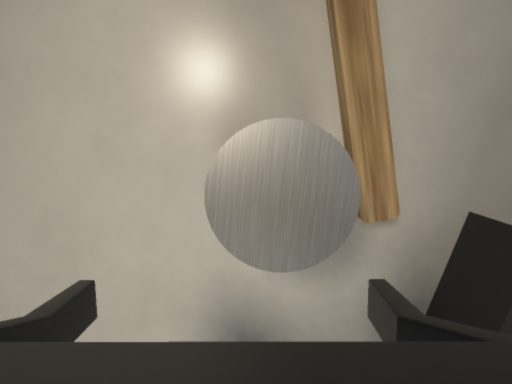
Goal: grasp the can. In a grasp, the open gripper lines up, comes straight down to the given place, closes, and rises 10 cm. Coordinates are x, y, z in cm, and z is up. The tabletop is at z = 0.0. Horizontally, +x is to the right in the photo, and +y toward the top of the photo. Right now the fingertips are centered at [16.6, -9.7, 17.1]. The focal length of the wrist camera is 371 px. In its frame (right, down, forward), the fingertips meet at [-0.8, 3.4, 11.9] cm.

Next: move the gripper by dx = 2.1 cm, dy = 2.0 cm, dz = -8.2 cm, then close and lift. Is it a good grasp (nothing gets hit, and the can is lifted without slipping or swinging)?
Yes

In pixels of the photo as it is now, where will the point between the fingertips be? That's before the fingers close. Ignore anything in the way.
[283, 199]

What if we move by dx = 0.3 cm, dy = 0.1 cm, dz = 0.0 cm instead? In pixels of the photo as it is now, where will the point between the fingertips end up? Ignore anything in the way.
[241, 295]

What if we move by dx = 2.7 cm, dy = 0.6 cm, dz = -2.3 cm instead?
[307, 259]

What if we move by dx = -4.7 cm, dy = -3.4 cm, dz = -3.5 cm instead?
[128, 342]

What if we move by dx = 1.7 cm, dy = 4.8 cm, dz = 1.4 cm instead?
[290, 148]

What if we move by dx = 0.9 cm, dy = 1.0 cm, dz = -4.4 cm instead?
[260, 235]

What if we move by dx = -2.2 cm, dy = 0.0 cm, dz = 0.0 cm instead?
[161, 298]
